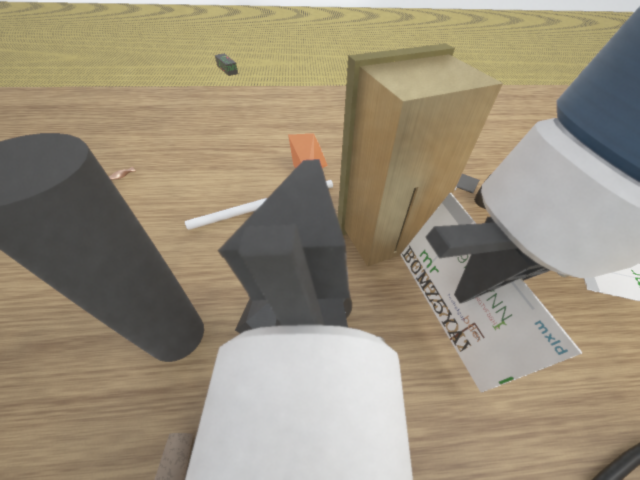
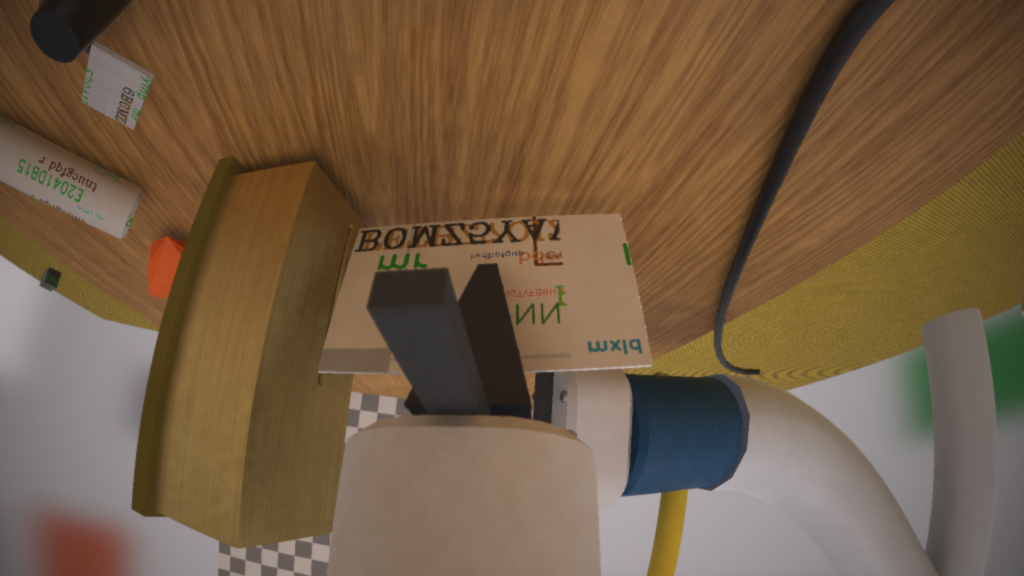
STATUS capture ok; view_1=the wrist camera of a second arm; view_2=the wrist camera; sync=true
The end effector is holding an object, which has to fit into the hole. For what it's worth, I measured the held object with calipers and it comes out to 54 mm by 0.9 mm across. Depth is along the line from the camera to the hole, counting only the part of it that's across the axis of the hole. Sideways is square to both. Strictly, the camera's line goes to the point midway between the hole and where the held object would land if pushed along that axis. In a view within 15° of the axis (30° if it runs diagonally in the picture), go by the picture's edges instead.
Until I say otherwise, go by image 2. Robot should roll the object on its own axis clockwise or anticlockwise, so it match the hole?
anticlockwise
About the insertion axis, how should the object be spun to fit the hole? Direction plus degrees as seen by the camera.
CCW 16°
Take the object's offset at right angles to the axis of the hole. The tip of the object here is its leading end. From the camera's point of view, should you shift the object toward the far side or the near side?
The far side
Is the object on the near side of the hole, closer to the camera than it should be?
Yes
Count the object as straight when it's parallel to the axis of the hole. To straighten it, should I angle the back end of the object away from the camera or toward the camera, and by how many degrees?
Toward the camera, 5 degrees
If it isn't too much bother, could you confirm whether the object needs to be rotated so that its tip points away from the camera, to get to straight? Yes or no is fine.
Yes
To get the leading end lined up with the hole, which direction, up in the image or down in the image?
Down
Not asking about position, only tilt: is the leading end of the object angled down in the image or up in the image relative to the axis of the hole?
Down
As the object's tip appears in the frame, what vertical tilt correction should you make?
Tip tilted up
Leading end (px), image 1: (422, 226)
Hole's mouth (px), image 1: (404, 224)
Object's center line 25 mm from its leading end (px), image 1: (446, 261)
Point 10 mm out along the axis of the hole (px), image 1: (413, 235)
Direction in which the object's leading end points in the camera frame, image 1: [-0.33, -0.77, 0.54]
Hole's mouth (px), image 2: (335, 300)
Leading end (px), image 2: (339, 292)
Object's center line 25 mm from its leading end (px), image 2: (418, 288)
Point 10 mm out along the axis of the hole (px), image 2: (361, 300)
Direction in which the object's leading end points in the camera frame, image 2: [-1.00, 0.04, 0.09]
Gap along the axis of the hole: 6.6 mm
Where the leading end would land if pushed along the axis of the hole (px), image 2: (321, 292)
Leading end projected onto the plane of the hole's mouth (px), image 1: (416, 219)
